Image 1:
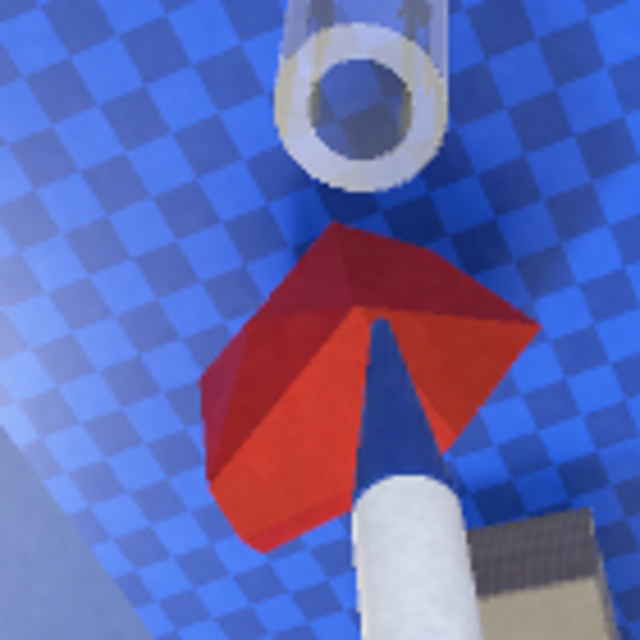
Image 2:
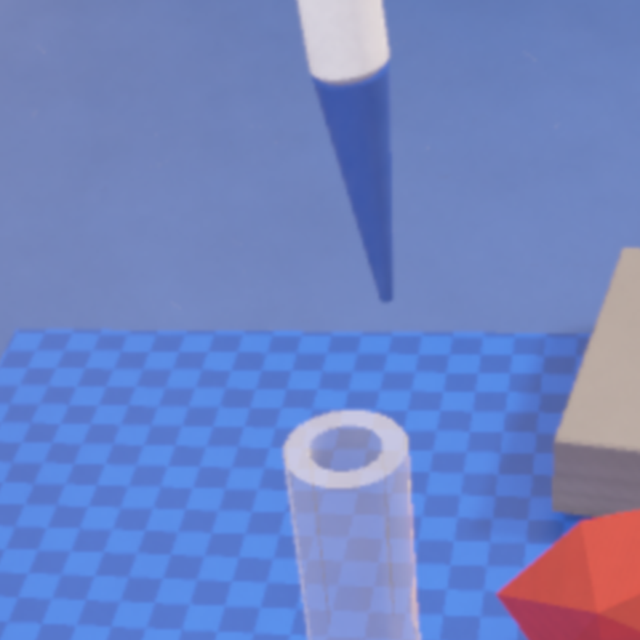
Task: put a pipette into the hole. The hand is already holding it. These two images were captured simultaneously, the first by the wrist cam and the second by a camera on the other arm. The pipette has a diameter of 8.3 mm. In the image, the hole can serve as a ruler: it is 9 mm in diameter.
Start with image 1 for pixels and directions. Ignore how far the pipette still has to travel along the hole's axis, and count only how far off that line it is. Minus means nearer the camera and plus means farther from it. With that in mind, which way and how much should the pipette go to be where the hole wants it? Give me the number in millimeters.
-13.7 mm
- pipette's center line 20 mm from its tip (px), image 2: (360, 134)
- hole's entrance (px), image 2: (345, 448)
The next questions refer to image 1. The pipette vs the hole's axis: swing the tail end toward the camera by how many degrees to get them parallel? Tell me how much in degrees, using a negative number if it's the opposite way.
-1
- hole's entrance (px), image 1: (360, 110)
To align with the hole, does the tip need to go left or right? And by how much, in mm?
left, 2.7 mm
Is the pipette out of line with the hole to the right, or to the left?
right
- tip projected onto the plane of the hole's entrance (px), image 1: (383, 258)
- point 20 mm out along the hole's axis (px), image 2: (331, 299)
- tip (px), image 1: (380, 326)
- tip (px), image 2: (386, 298)
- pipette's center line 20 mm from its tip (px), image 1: (398, 460)
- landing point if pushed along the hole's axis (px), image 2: (392, 381)
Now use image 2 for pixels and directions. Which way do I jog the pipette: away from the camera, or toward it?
toward
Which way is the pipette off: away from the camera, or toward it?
away
